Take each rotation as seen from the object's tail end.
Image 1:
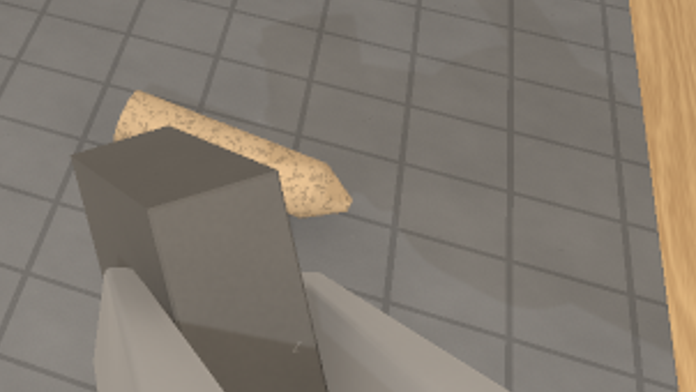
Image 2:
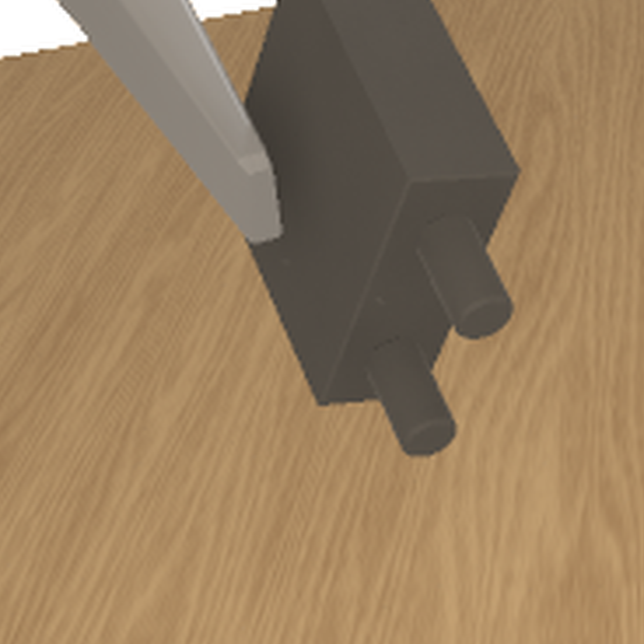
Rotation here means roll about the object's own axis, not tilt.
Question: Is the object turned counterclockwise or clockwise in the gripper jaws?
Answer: Counterclockwise
